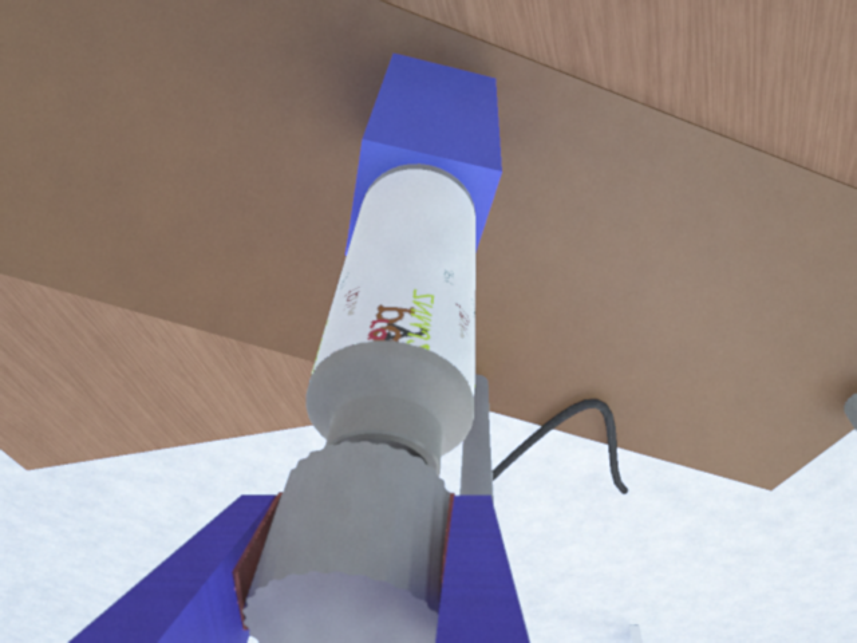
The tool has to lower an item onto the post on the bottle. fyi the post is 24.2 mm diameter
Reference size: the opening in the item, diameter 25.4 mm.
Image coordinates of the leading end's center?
(368, 500)

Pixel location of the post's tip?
(380, 469)

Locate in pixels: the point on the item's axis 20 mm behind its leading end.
(349, 604)

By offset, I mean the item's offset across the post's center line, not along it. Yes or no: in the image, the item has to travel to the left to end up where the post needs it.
No

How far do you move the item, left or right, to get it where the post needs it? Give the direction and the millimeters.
1.5 mm right

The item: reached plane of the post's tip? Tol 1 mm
No

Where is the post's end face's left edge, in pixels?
(323, 461)

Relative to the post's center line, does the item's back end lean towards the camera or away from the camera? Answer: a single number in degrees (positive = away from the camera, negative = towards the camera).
-6

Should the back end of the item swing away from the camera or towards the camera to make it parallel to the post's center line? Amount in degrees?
Away, 6 deg

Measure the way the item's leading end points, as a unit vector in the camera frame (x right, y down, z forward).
[0.06, -0.56, 0.82]

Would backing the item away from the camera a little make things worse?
No

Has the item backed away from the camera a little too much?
No

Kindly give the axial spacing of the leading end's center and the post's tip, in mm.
9.8 mm
